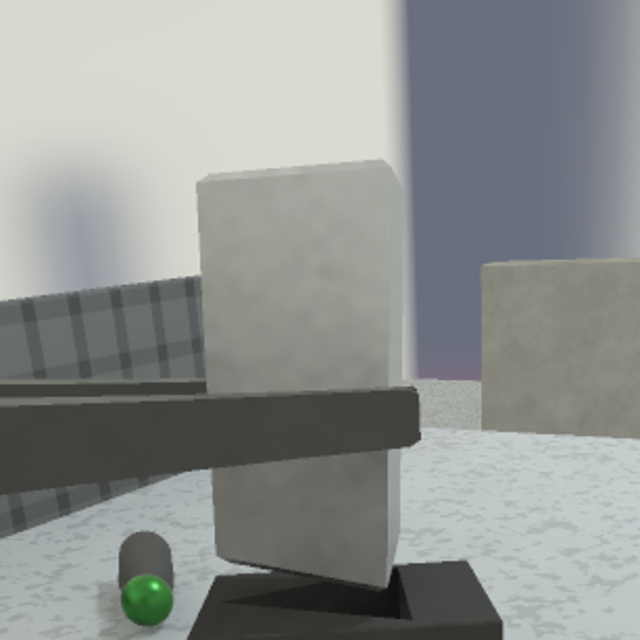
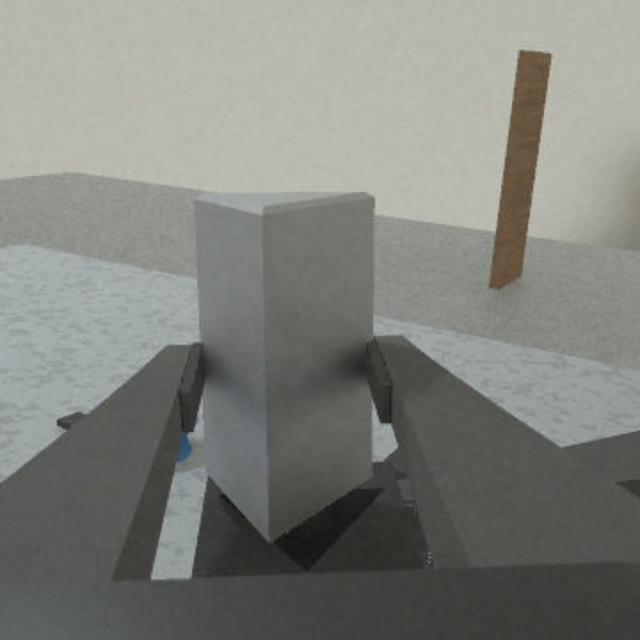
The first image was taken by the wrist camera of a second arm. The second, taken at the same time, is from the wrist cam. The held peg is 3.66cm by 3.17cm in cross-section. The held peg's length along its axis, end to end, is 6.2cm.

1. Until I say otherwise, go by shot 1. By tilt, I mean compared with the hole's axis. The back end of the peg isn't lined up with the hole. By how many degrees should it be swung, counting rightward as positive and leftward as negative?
-3.1°

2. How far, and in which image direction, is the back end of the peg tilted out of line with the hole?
3.1° to the right

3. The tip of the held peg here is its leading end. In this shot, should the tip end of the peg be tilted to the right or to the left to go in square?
It should be tilted to the right.

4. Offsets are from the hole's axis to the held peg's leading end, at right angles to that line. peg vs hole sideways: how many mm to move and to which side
1.2 mm, right

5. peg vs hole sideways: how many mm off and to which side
1.2 mm, left

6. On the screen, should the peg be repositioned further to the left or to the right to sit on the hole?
It should be repositioned further to the right.

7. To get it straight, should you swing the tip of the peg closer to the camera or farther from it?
closer

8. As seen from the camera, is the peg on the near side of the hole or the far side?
far

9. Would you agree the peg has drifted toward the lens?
No

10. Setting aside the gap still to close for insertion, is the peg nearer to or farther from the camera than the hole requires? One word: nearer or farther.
farther
